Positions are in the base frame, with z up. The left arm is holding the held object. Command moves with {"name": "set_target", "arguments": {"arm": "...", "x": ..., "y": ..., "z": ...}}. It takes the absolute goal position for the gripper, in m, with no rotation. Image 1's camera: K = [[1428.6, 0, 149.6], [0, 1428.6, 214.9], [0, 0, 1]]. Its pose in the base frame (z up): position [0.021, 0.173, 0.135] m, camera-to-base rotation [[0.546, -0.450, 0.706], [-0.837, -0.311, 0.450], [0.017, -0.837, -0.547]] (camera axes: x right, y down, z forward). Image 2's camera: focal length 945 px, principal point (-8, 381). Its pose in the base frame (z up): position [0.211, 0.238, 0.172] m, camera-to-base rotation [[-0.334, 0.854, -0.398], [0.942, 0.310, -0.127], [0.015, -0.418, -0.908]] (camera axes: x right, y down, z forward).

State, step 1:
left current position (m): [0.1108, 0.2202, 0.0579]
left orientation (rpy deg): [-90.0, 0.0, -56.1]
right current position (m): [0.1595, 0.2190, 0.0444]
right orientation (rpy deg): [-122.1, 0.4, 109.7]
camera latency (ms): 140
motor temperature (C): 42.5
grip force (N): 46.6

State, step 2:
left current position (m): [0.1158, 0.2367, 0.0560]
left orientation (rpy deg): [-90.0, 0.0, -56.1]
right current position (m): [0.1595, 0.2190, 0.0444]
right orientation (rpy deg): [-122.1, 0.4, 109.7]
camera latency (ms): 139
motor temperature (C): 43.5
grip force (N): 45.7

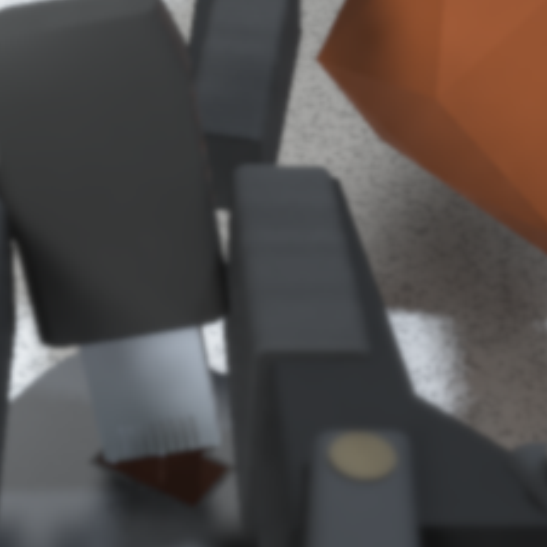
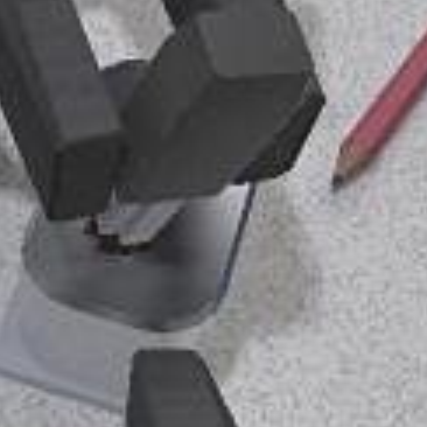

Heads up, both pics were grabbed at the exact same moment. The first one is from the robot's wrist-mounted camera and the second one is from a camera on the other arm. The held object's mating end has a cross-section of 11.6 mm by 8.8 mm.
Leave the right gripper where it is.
{"name": "set_target", "arguments": {"arm": "right", "x": 0.1595, "y": 0.2190, "z": 0.0444}}
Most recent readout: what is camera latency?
139 ms
